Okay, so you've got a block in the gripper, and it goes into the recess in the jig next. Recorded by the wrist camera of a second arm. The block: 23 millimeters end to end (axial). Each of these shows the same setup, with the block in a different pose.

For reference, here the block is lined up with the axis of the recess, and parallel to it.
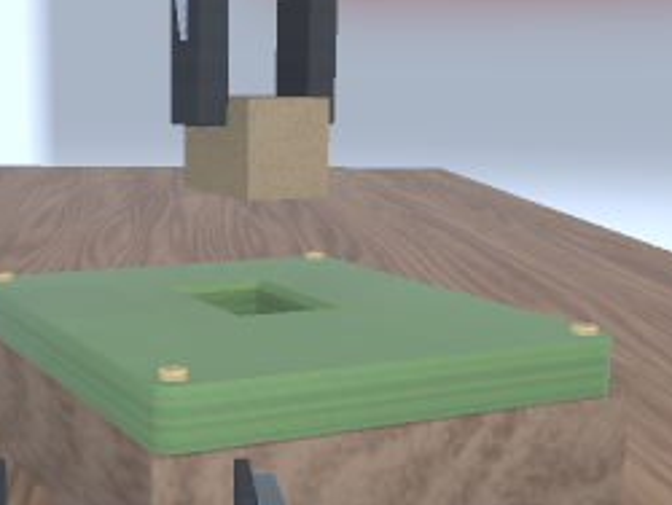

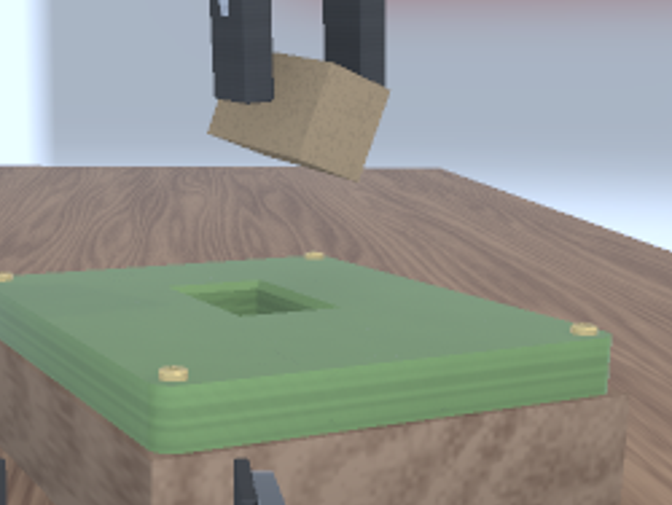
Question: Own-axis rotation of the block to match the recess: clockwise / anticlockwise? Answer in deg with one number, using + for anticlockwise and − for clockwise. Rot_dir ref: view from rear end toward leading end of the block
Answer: -12
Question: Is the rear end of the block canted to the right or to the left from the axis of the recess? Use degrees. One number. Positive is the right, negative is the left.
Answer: 18
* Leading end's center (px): (280, 157)
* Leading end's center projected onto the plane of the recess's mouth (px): (277, 294)

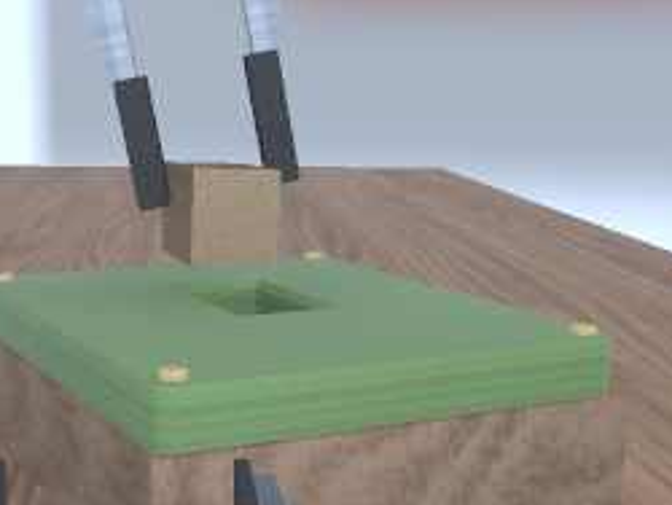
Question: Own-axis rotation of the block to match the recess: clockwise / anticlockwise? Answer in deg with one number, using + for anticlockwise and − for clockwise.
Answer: 12
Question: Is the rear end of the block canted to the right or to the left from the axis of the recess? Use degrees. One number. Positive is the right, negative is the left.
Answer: 1
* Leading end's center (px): (216, 257)
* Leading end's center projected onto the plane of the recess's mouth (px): (215, 293)

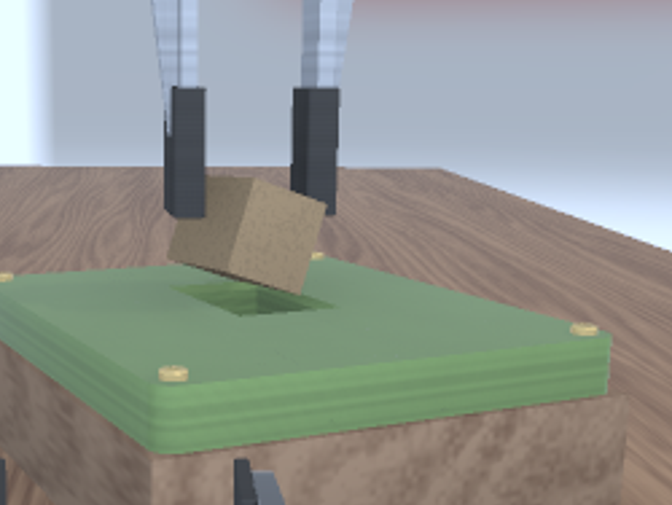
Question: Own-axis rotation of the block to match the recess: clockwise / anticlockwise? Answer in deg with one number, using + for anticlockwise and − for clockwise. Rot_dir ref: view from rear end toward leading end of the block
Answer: 0
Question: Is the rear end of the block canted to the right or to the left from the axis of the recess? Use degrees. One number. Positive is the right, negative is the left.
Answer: 16
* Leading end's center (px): (230, 276)
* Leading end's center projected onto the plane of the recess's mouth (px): (230, 294)

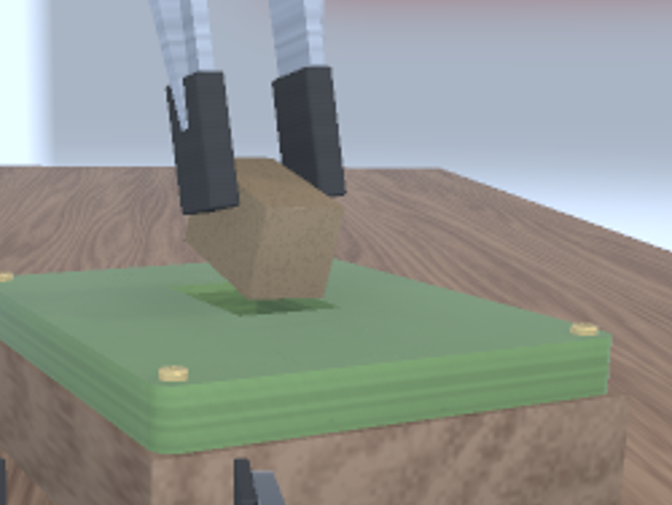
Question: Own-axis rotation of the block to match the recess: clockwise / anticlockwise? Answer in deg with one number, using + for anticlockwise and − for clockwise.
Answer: -2
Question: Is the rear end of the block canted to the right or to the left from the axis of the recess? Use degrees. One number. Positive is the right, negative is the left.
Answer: 11
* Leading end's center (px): (251, 268)
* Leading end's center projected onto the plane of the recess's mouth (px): (251, 297)
